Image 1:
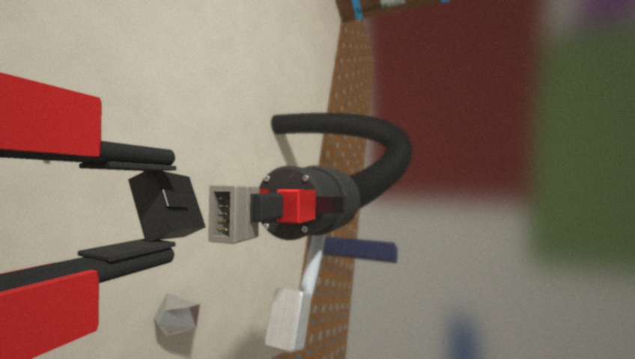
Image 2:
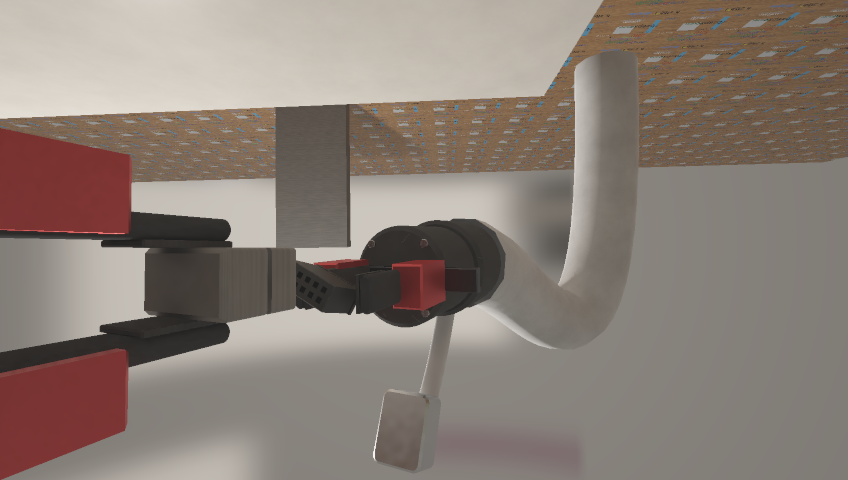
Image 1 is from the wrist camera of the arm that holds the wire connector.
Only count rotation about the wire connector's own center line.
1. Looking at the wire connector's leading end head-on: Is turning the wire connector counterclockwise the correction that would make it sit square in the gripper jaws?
yes
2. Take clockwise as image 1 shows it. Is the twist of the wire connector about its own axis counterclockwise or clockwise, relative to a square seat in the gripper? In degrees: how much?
24° counterclockwise
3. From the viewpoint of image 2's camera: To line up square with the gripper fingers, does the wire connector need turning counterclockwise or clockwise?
counterclockwise
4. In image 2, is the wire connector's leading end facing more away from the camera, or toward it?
toward
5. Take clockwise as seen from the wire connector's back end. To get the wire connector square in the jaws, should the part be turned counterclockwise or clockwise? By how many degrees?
24° clockwise
